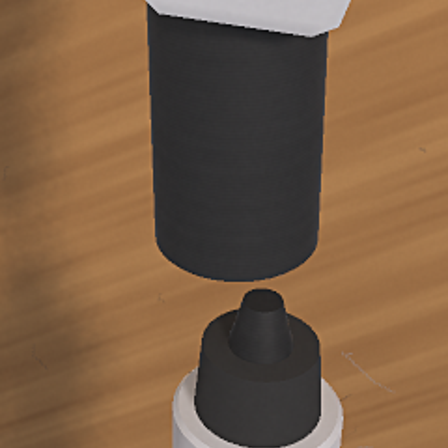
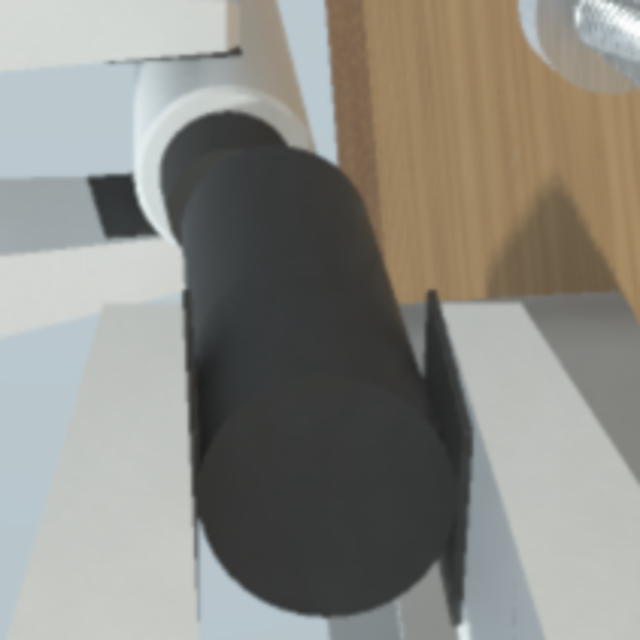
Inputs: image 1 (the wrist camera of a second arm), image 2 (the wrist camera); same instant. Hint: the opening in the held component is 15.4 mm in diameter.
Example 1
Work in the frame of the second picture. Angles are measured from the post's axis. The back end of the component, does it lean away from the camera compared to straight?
No

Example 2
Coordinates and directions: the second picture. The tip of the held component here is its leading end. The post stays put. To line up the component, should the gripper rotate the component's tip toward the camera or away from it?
Rotate the tip 2° toward the camera.

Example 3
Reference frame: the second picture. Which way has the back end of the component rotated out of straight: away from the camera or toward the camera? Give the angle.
Toward the camera, 2°

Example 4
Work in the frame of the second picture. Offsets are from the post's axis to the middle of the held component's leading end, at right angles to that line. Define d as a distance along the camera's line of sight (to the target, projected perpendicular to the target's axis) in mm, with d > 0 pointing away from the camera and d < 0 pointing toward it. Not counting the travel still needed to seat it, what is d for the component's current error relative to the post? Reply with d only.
-2.3

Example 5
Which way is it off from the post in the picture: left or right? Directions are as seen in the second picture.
Right

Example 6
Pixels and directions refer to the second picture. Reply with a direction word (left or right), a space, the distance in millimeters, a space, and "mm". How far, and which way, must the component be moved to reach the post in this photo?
left 3.8 mm
